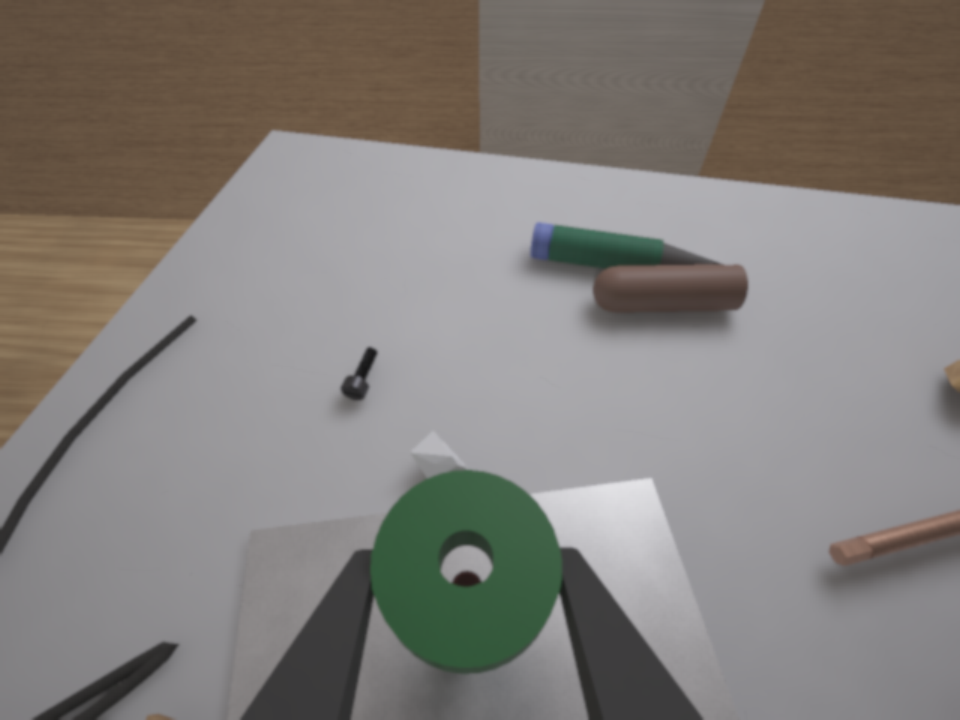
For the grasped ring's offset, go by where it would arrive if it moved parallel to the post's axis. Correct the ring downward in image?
Yes
